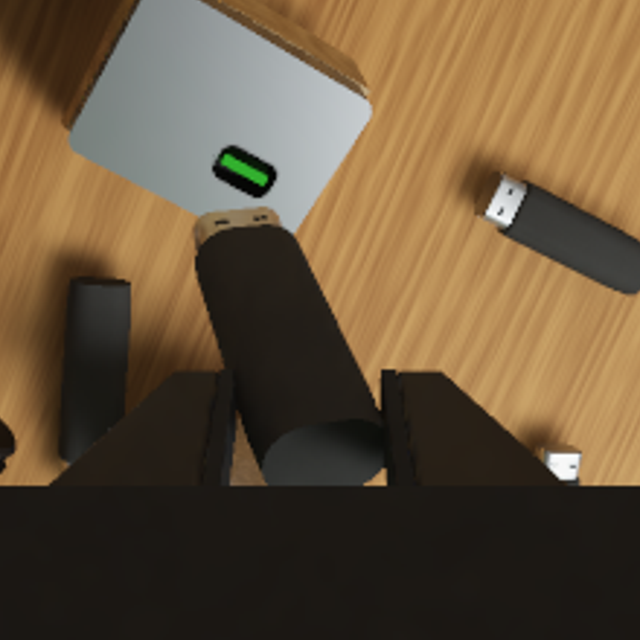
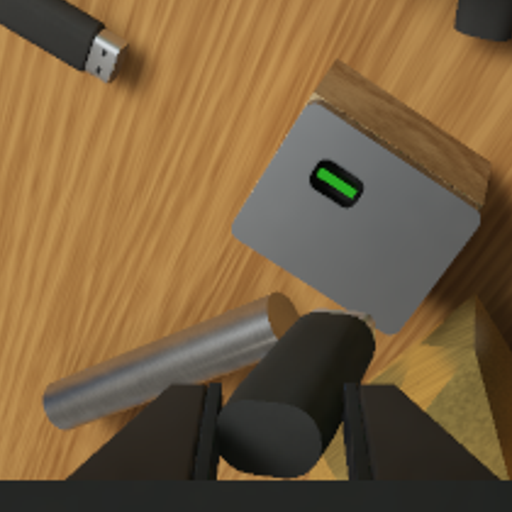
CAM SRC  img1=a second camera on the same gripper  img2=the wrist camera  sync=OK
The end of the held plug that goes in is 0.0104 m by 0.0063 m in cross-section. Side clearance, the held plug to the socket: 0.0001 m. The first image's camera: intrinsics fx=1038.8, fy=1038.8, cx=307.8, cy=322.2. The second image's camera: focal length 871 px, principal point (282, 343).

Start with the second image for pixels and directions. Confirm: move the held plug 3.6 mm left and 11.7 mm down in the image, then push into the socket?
Not yet. That move goes the wrong way. Swing the held plug's tail end 8° right and 5° down in the image, pivoting on its tip. Turn it 32° clockwise, as seen from its tail end. Move the held plug 3.6 mm left and 11.7 mm up in the image. Then push it straight in.
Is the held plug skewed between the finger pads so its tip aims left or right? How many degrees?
Right, 14°
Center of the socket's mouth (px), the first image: (245, 171)
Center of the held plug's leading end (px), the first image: (236, 231)
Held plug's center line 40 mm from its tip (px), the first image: (321, 445)
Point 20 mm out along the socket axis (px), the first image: (252, 220)
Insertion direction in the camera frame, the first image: [-0.11, -0.49, 0.86]
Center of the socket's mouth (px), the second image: (336, 183)
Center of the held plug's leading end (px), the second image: (340, 330)
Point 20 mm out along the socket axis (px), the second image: (330, 206)
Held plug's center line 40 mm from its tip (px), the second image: (271, 432)
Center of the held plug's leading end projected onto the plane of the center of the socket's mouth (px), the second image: (353, 242)
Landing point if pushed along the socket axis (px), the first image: (220, 104)
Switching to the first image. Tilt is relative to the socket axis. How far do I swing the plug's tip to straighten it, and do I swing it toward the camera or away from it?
5°, away from the camera
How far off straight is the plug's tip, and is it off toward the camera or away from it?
5°, toward the camera
